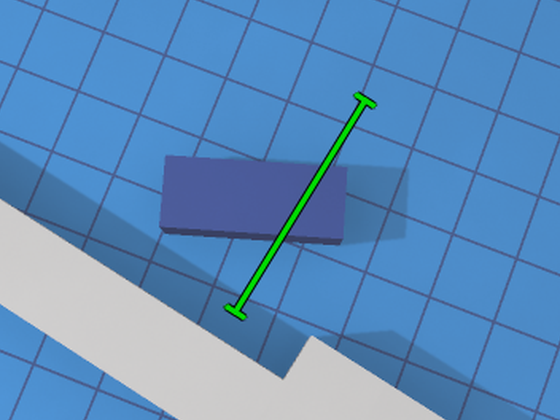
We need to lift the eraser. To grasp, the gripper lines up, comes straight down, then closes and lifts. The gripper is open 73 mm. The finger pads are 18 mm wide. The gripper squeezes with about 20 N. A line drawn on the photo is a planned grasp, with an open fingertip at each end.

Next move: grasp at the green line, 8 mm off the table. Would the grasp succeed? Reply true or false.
true
